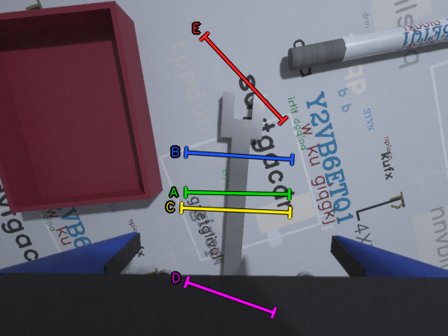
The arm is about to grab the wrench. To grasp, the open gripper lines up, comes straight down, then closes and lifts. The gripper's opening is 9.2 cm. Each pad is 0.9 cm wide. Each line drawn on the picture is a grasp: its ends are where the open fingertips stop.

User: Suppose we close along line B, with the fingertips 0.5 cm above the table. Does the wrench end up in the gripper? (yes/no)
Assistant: yes
